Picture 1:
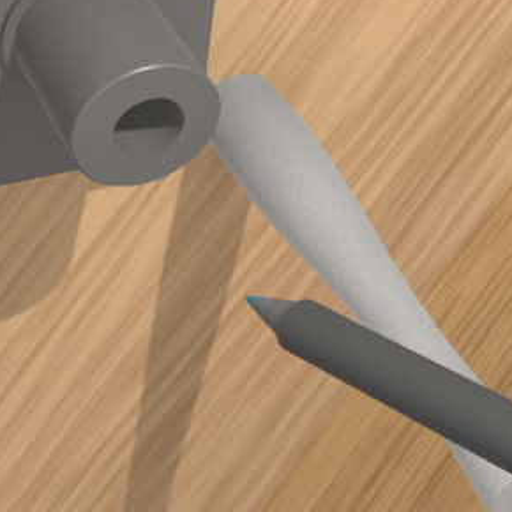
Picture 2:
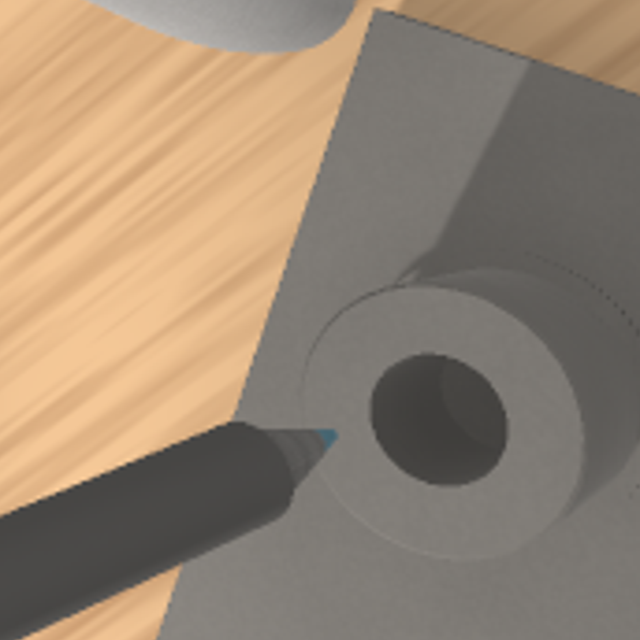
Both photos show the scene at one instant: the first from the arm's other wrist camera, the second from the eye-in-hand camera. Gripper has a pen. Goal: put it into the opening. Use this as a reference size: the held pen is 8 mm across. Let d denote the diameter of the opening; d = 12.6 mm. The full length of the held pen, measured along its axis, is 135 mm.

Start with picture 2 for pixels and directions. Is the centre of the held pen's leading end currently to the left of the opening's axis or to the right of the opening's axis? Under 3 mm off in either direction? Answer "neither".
neither
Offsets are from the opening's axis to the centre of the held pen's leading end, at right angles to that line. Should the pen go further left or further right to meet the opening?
left
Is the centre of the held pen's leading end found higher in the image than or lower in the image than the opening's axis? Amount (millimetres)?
2.9 mm higher
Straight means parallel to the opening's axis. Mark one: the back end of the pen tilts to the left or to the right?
left
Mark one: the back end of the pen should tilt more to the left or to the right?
right
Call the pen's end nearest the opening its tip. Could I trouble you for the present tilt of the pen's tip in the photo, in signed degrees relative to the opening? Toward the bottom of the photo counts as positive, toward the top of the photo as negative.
-10°
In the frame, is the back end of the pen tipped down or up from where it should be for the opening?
down
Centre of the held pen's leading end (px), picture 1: (247, 297)
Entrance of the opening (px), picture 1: (149, 127)
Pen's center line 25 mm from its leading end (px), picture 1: (361, 357)
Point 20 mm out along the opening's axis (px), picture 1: (193, 196)
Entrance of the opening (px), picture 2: (437, 419)
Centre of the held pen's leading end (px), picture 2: (333, 434)
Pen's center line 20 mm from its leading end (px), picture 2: (184, 500)
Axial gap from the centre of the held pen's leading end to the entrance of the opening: 41.8 mm
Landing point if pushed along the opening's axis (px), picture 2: (447, 389)
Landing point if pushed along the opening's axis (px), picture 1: (148, 141)
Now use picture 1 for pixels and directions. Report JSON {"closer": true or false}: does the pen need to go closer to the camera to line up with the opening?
{"closer": true}
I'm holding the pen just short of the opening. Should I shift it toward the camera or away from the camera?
I should shift it toward the camera.
